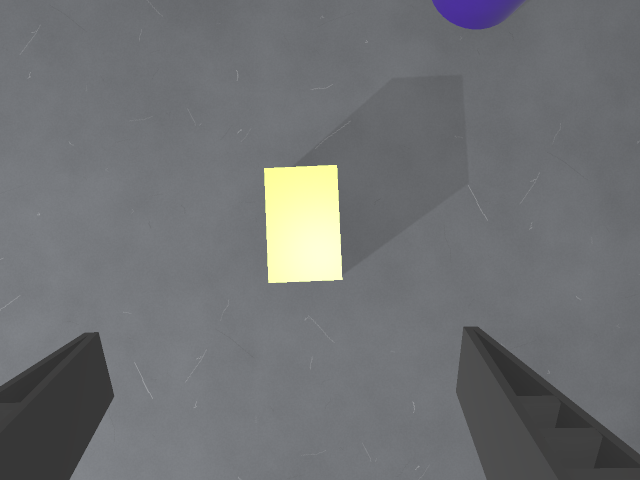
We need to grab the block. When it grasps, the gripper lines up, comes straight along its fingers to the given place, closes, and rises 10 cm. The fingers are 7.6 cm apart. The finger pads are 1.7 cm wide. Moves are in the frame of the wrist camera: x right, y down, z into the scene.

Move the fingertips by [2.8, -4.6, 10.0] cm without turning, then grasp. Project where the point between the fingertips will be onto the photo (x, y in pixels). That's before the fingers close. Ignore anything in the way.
[364, 194]

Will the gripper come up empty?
Yes
